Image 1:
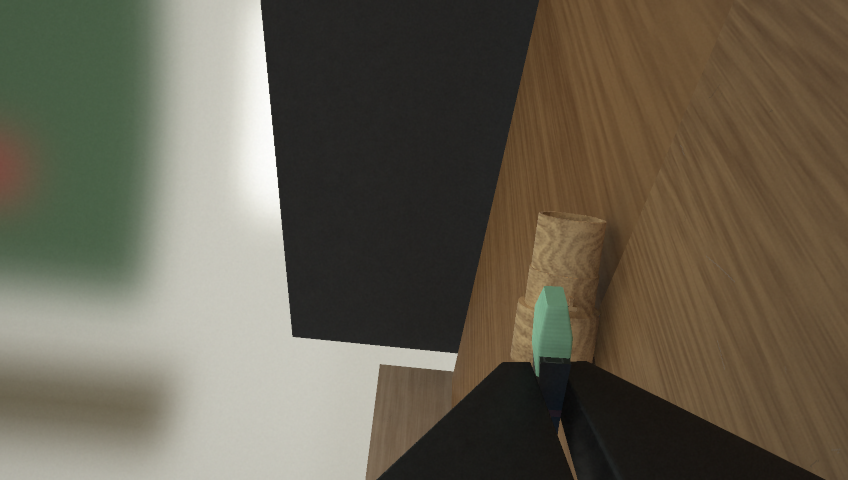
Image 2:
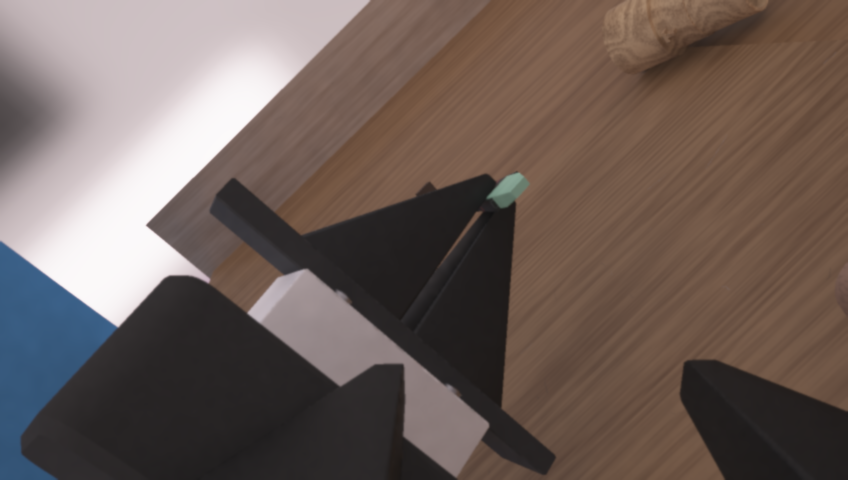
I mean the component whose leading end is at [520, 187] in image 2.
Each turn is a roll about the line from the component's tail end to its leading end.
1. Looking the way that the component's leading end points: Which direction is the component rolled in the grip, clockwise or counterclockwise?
counterclockwise
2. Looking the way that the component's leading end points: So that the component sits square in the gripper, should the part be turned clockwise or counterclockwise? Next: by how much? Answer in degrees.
5 degrees clockwise
